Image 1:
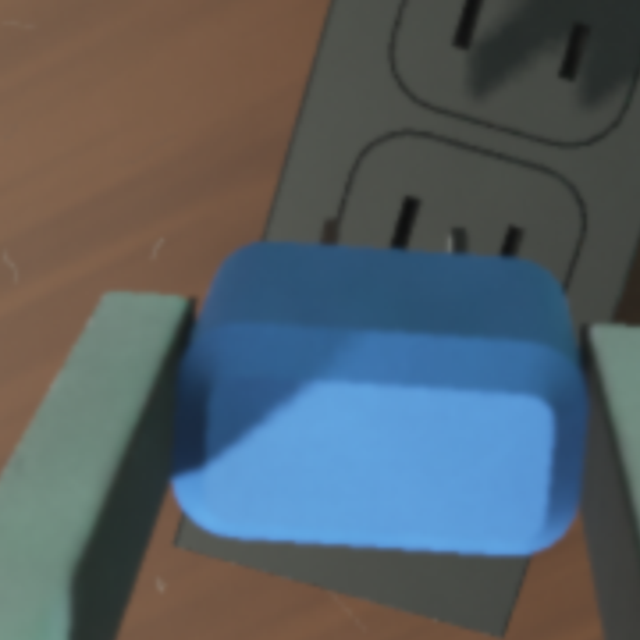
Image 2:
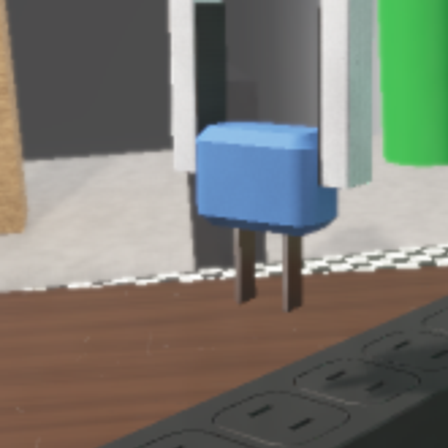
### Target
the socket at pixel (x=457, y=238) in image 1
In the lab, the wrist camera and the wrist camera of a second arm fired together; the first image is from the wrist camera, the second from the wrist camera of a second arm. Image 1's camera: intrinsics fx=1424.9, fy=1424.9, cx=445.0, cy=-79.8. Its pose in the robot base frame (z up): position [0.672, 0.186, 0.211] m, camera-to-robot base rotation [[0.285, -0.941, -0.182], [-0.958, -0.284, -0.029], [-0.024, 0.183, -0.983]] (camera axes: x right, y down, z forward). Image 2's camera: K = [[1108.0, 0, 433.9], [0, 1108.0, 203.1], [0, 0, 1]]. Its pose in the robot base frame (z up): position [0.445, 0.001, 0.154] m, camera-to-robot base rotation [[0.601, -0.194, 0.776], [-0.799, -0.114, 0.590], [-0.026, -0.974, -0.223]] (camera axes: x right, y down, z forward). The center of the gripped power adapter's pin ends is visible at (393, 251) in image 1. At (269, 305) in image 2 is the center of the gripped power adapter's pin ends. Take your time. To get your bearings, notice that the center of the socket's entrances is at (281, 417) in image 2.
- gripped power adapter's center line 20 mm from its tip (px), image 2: (268, 219)

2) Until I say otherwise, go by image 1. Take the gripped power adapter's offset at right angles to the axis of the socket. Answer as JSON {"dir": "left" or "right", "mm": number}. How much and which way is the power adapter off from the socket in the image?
{"dir": "left", "mm": 7}
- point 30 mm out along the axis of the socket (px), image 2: (273, 288)
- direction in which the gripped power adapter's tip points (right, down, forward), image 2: [-0.02, 0.98, 0.20]
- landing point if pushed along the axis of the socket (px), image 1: (405, 170)

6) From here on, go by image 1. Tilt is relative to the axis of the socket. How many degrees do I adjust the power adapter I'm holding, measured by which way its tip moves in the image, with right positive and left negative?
2°

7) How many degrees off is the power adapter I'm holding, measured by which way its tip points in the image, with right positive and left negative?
-2°
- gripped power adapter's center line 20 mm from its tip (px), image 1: (387, 336)

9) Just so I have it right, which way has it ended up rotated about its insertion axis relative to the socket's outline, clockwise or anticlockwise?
Anticlockwise

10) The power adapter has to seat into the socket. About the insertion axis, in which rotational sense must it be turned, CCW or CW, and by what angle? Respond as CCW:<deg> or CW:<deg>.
CW:12
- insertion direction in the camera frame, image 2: [0.03, 0.97, 0.22]

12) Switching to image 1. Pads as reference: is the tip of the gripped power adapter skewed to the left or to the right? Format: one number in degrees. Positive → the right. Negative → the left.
0

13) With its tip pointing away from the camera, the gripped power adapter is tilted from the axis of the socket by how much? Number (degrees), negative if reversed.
3

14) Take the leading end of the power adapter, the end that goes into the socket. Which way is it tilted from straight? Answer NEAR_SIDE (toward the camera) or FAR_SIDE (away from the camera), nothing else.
FAR_SIDE

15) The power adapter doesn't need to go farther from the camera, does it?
Yes, it does.

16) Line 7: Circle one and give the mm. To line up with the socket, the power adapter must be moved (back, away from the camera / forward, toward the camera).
Back, away from the camera, 8 mm
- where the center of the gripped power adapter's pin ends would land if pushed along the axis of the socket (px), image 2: (274, 400)
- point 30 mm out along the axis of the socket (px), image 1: (452, 362)

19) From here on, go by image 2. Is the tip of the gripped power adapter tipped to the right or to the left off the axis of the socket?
left

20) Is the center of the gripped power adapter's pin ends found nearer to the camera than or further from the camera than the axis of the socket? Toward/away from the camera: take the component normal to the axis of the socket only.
further

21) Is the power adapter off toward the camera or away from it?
away
